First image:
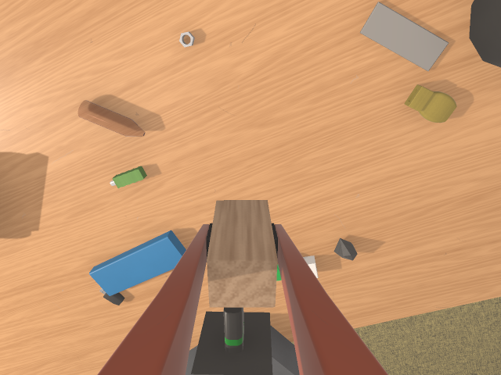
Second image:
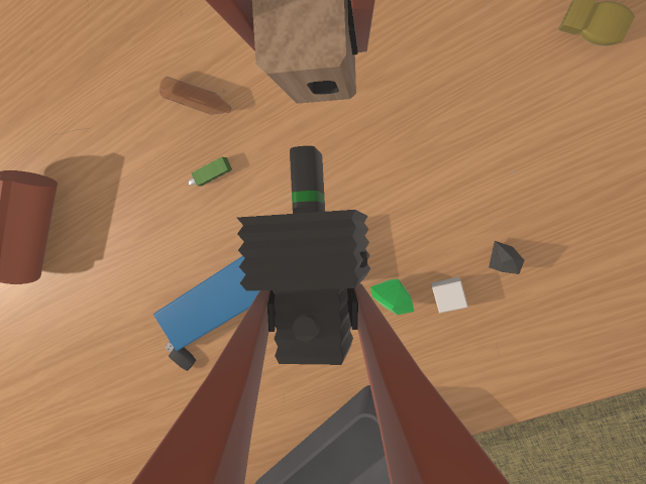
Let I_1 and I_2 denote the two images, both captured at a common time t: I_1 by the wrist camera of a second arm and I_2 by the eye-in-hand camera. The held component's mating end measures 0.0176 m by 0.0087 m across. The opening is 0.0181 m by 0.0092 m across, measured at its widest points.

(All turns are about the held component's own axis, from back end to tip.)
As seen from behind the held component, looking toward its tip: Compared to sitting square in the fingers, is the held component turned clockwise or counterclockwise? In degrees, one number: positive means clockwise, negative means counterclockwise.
-13
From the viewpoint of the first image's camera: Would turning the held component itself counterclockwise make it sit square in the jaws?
Yes
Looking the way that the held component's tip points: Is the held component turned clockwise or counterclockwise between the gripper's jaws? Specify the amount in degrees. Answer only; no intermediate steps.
Counterclockwise, 13°
